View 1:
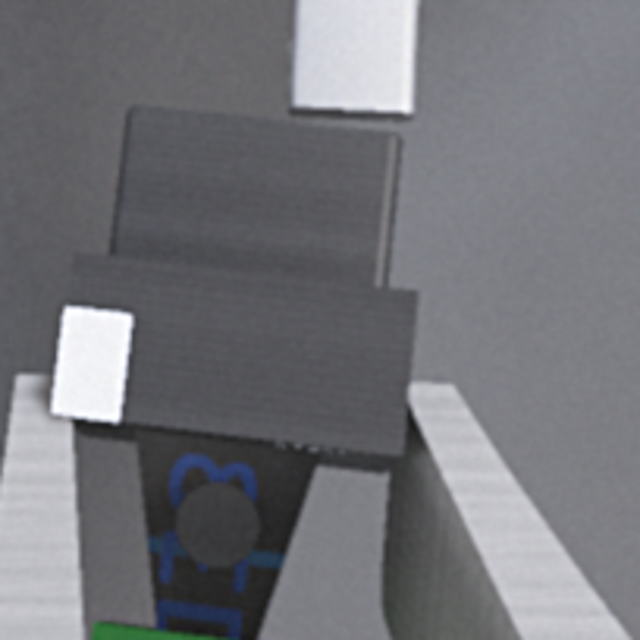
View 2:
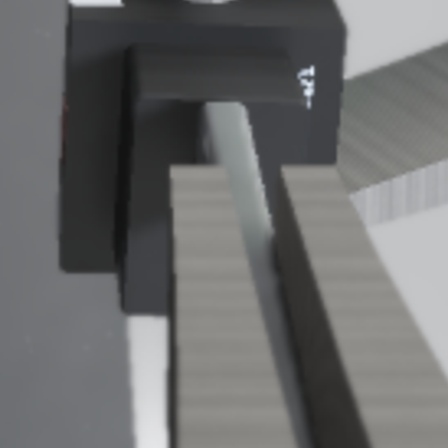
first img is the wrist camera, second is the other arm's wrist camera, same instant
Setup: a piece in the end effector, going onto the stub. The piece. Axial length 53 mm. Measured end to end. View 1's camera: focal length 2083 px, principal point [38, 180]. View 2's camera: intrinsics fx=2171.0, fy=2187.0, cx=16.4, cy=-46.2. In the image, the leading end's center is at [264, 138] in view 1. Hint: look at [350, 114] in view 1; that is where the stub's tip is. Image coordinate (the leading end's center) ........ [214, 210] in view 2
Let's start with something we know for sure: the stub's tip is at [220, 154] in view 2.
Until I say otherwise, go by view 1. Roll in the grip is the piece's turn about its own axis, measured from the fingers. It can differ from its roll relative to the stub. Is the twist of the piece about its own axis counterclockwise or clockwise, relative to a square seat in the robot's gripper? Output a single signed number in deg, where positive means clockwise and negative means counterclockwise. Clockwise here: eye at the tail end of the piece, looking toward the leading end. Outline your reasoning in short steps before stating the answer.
Across its leading end, its midline runs from [132, 124] to [398, 153]
Square in the fingers, that would run from [132, 121] to [396, 156]
So it's rolled about 7° counterclockwise
Answer: -7

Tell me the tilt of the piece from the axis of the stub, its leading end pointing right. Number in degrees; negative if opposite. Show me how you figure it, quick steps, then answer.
Leading end at [264, 138]
30 mm back along its center line: [215, 568]
If it were straight, that would be at [243, 571]
The difference has a component of 28.6 px left
At about 14.75 px/mm, that's 28.6 / 14.75 = 1.9 mm
Its tail end leans asin(1.9 / 30) = 4° that way, so its leading end points right
Answer: 4

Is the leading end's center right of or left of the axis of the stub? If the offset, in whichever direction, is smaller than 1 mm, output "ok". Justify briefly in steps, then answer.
Leading end at [264, 138], stub at [350, 114]
Gap along the axis ≈ 2.1 mm
Pushed straight on, it lands at [266, 110]
Its miss has a component of 84.5 px left
Scale that way ≈ 14.24 px/mm
Offset = 84.5 / 14.24 = 5.9 mm
Answer: Left

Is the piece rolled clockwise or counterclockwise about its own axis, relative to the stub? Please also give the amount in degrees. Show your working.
Across its leading end, its midline runs from [132, 124] to [398, 153]
Matched to the stub, that would run from [132, 123] to [398, 154]
So it's rolled about 2° counterclockwise
Answer: 2° counterclockwise

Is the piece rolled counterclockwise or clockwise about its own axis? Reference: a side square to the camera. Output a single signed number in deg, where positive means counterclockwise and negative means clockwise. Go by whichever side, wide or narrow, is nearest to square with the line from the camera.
2
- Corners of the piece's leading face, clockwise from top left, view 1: [126, 103], [404, 132], [393, 172], [139, 144]
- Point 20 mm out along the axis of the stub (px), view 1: [339, 398]
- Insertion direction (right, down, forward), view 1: [0.07, -0.98, 0.19]
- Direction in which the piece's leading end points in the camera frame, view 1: [0.13, -0.98, 0.17]
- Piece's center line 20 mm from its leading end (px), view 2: [192, 111]
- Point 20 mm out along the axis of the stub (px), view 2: [199, 44]
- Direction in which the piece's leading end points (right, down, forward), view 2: [0.01, 0.31, -0.95]
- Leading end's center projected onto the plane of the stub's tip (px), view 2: [216, 223]

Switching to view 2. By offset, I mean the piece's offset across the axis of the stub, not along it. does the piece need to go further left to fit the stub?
no
